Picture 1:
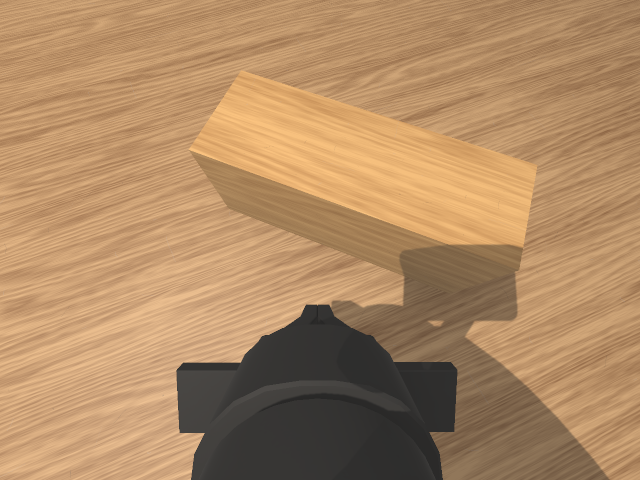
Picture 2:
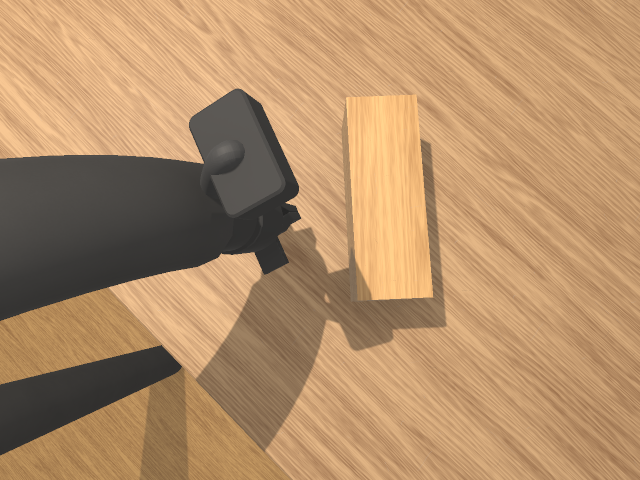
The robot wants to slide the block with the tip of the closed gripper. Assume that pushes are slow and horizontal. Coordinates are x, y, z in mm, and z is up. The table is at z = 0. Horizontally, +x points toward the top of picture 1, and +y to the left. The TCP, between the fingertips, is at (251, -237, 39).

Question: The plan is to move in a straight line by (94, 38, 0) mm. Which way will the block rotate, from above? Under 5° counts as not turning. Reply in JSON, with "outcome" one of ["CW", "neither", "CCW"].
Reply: {"outcome": "CW"}

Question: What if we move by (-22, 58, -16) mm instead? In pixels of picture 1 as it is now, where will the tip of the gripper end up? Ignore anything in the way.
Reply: (221, 362)

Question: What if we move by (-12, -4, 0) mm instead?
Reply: (324, 344)

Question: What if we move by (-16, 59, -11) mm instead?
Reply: (218, 351)
